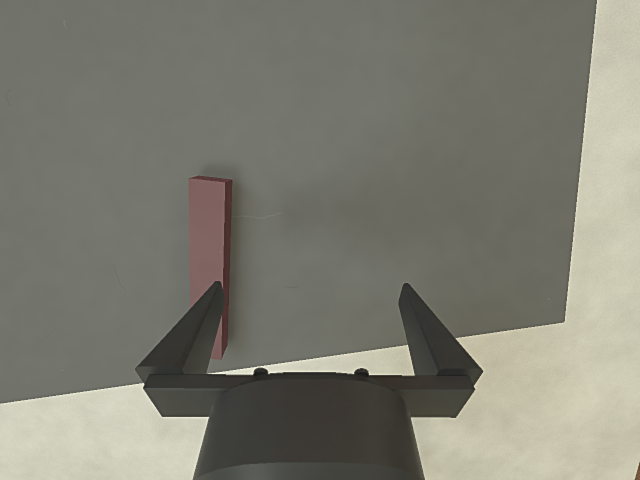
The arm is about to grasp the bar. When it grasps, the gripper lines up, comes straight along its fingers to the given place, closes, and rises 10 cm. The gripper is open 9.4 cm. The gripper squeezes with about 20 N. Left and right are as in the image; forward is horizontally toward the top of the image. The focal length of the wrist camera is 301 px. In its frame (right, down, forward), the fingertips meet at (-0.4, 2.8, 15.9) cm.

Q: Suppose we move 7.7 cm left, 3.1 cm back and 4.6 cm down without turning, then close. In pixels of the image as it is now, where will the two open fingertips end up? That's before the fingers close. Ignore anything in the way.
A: (135, 301) and (270, 302)

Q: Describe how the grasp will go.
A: It's held firmly, and lifts cleanly.

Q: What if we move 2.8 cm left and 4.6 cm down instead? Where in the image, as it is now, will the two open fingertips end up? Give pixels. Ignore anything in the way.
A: (201, 259) and (340, 261)

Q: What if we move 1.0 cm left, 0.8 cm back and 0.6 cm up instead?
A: (202, 310) and (384, 312)
